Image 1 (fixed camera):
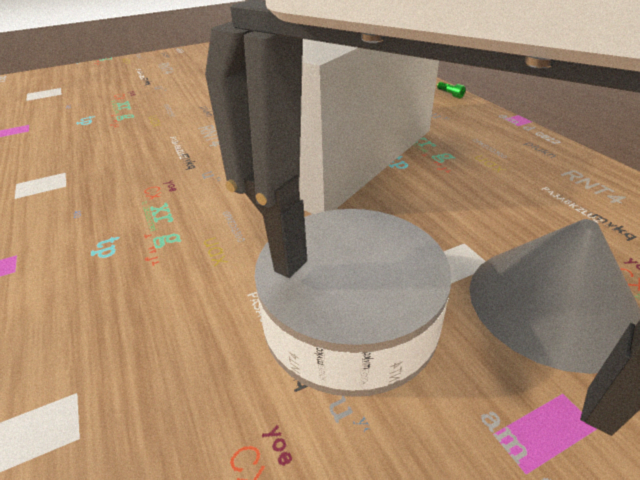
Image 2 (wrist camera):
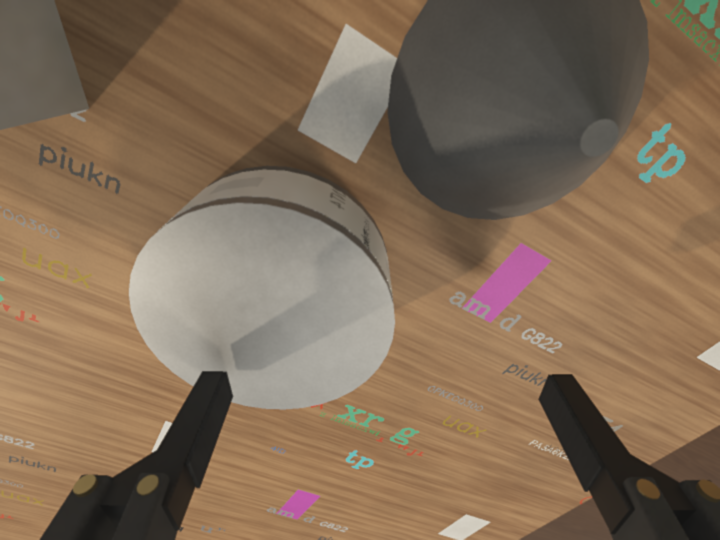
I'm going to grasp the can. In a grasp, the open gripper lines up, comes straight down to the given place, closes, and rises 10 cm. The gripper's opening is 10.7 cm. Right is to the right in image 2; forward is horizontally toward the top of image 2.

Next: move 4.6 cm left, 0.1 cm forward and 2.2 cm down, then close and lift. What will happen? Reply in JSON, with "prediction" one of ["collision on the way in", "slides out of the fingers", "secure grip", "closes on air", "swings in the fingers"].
{"prediction": "secure grip"}
